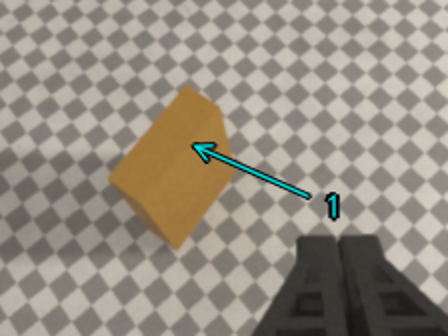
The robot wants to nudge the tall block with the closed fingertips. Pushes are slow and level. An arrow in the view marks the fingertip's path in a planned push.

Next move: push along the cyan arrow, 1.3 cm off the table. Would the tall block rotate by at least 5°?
Yes
